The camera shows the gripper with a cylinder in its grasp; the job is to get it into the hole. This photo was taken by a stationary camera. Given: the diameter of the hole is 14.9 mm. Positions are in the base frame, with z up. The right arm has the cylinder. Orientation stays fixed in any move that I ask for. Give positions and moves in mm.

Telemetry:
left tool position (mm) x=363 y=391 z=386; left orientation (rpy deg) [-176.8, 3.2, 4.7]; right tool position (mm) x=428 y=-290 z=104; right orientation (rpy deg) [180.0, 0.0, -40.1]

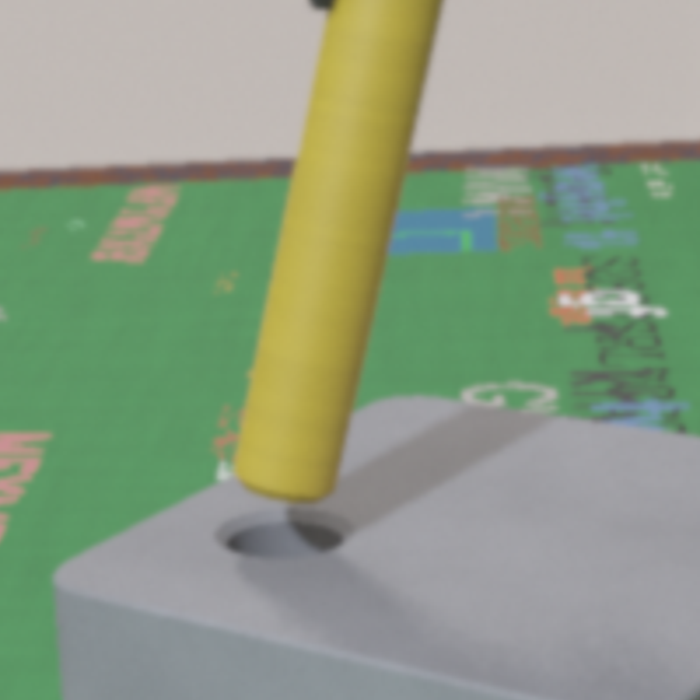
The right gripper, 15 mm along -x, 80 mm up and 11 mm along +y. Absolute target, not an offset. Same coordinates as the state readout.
x=413 y=-279 z=184
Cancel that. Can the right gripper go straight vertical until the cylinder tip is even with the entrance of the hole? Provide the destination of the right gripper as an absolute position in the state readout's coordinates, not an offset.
x=428 y=-290 z=97
